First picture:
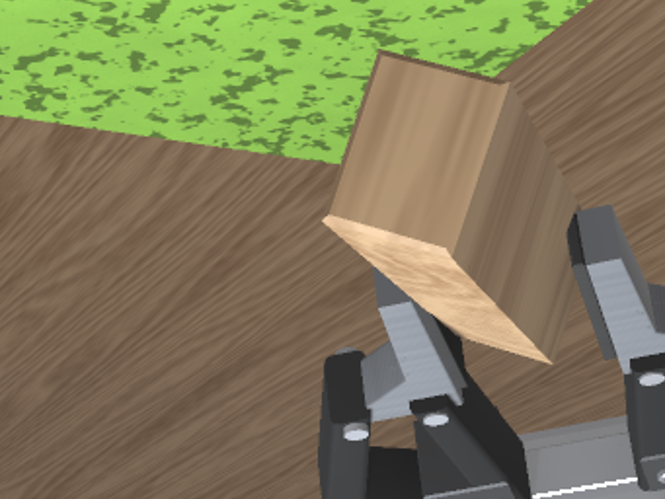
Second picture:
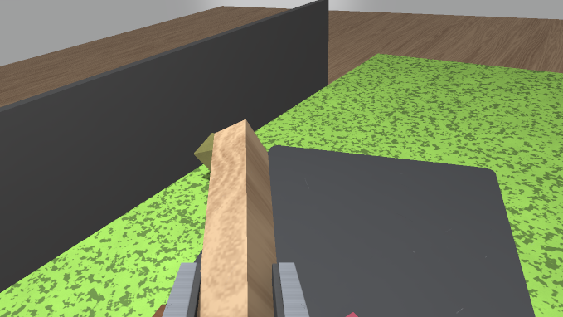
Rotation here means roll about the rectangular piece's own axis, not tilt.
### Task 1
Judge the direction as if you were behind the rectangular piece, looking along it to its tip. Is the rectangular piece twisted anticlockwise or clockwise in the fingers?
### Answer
Anticlockwise

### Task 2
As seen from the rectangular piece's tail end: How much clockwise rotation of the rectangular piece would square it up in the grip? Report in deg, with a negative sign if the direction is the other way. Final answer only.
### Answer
28

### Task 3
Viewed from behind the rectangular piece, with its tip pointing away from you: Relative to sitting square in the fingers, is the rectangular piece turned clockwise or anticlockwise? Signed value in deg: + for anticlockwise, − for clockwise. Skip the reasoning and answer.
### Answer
28

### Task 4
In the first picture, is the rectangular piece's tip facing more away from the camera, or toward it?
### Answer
Toward
